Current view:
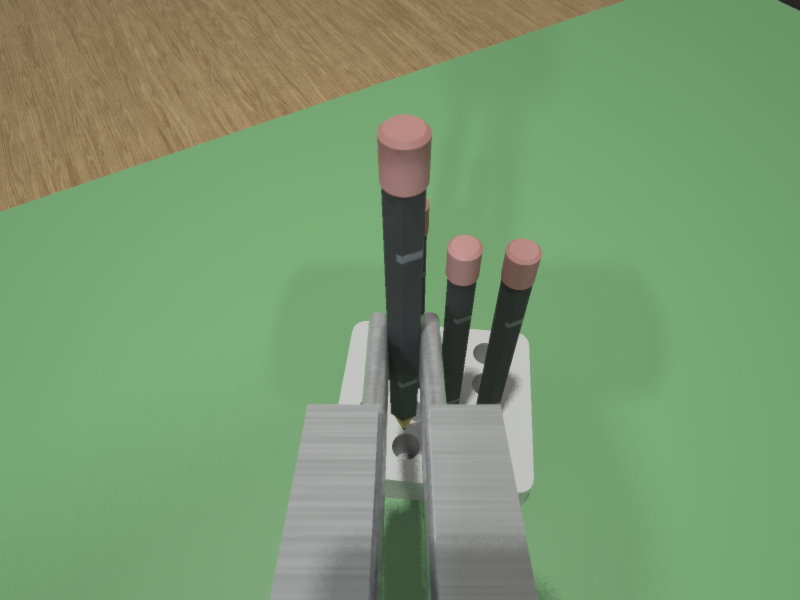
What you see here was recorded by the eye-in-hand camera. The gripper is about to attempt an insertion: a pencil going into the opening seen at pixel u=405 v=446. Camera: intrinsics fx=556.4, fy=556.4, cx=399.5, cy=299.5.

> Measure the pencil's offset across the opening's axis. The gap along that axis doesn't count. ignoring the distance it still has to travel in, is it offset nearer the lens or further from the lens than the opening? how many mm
nearer the lens, 6.3 mm
